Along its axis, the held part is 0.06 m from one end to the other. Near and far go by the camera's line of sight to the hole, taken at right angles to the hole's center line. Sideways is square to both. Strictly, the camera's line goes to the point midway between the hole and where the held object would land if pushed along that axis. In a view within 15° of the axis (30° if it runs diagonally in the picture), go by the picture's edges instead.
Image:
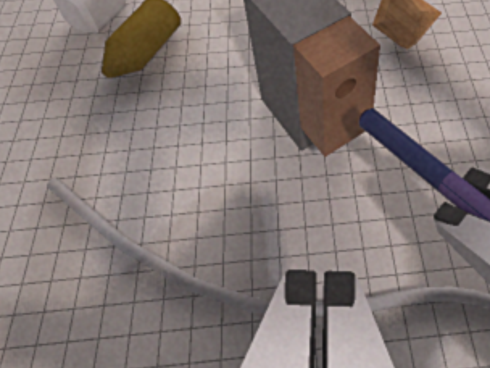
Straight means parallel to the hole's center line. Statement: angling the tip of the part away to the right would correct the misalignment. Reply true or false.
true

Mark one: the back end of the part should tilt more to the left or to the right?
left

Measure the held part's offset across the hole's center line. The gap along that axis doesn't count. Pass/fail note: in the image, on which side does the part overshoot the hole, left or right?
Left

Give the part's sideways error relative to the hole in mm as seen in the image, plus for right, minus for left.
-2 mm
